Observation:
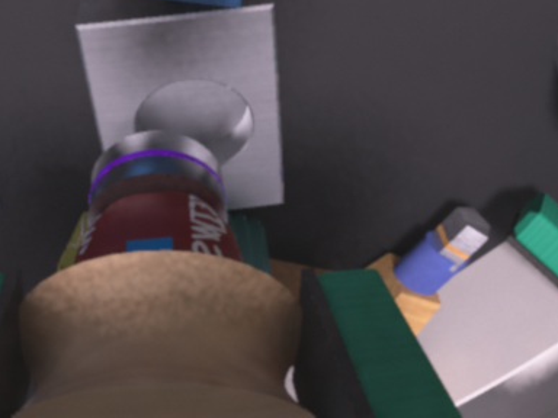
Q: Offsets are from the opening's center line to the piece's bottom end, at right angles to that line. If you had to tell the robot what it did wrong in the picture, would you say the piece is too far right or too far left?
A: I'd say it's too far left.

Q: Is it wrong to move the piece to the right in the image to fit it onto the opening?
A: No

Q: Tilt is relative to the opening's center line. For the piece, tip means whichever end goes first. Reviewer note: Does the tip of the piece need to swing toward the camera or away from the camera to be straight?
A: The tip needs to swing 1.5° toward the camera.

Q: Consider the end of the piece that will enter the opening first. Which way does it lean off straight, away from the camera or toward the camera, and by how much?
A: Away from the camera, 1.5°

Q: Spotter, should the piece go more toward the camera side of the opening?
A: No

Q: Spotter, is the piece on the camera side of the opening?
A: Yes

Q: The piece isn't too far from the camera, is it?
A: No, it isn't.
